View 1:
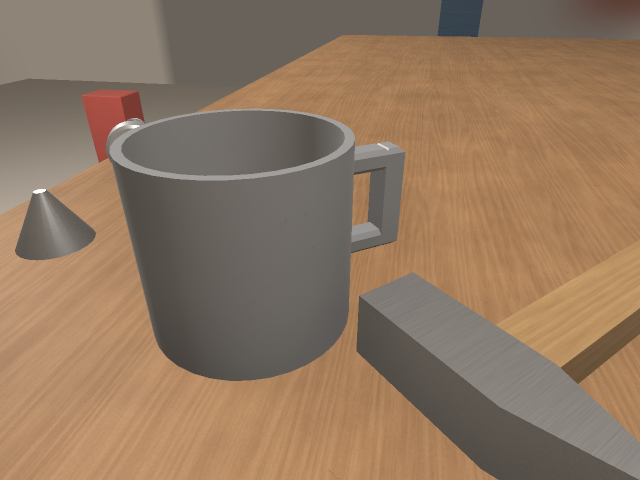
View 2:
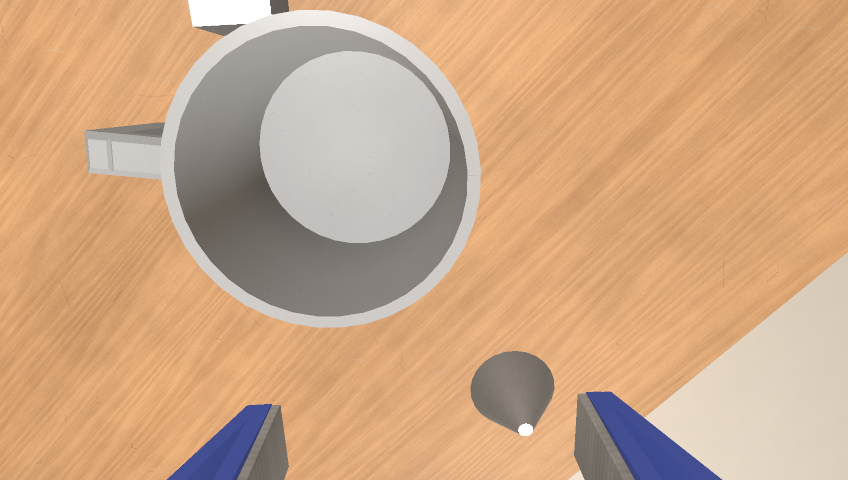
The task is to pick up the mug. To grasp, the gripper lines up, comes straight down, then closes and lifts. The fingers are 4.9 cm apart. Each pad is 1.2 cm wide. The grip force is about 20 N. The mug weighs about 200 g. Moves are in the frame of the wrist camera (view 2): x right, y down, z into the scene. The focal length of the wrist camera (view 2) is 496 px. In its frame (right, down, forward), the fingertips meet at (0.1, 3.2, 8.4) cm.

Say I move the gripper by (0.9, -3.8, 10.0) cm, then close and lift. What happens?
It's held firmly, and lifts cleanly.

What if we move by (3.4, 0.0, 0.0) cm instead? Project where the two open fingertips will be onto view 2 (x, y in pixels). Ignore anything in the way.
(485, 435) and (774, 424)

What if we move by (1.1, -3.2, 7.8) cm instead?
(386, 242) and (536, 236)

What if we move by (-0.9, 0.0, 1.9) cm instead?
(268, 398) and (504, 390)

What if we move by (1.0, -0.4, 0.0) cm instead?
(345, 414) and (635, 403)

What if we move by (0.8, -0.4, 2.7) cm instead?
(355, 368) and (574, 360)

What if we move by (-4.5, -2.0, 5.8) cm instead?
(184, 284) and (355, 278)
